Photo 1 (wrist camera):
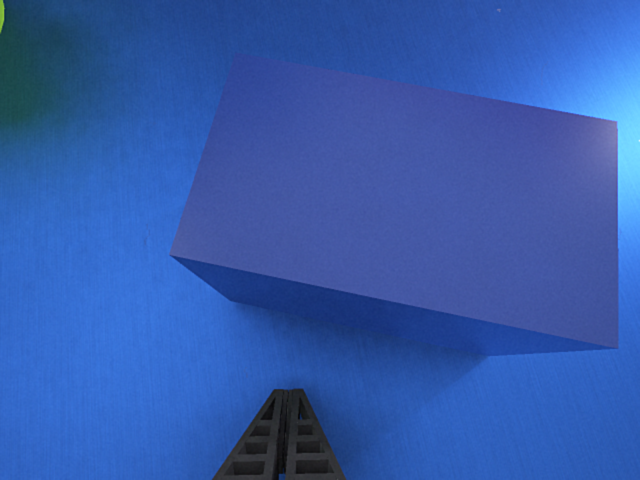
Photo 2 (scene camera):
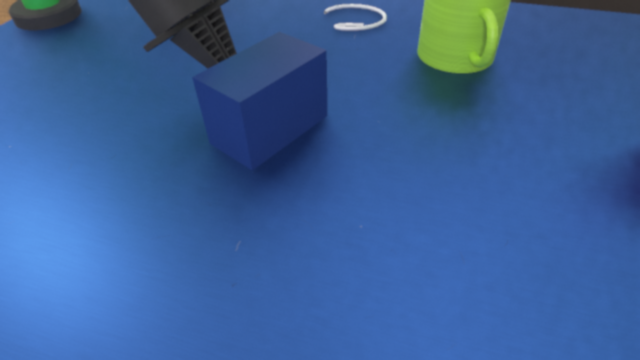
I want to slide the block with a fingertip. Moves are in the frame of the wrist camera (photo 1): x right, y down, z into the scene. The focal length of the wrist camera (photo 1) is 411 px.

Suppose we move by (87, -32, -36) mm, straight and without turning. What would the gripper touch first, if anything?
The block
